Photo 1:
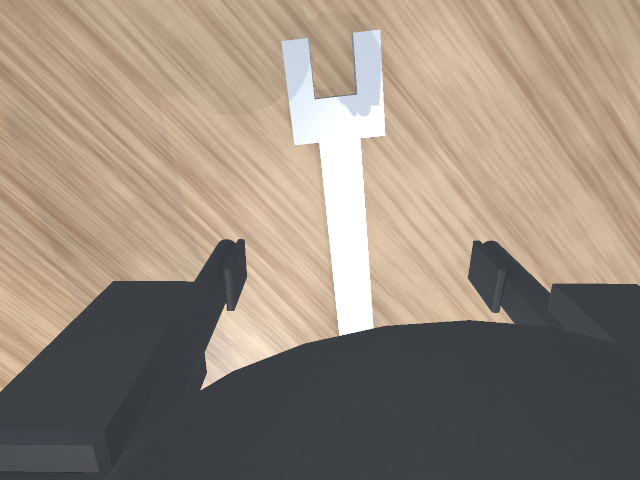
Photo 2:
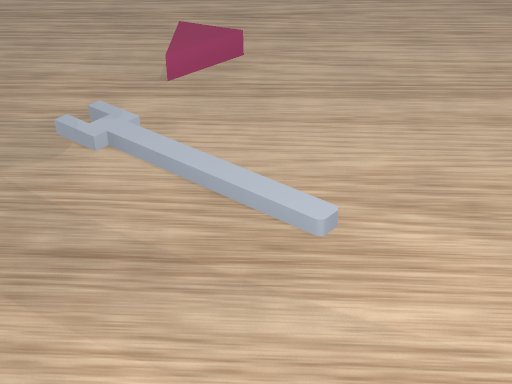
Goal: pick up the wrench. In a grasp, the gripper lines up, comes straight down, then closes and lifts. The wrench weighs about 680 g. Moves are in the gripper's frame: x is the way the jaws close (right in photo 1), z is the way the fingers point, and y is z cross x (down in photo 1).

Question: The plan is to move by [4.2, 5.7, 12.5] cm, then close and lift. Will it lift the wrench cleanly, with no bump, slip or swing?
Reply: No.

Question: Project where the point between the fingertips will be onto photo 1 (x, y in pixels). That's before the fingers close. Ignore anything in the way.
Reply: [407, 260]

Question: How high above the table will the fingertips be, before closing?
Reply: 0.8 cm
